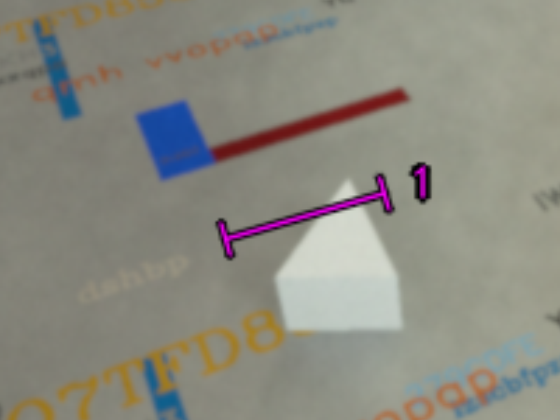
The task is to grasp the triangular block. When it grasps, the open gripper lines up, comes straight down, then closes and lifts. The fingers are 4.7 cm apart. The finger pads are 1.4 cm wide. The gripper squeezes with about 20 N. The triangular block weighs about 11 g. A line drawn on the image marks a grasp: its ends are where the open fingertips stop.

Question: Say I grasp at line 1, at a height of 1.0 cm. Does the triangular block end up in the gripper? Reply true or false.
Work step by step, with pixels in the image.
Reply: Open fingertips: (225, 239) and (384, 193)
Way in: clear.
The fingers overlap it by 1.3 cm from their tips.
Width at the pads: 0.3 cm
Once gripped, the pads press on it about 25° from head-on.
Weight: about 11 g
Center of mass: (344, 269), 2.2 cm horizontally from the middle of where it's gripped
The pads can hold that.
Answer: true
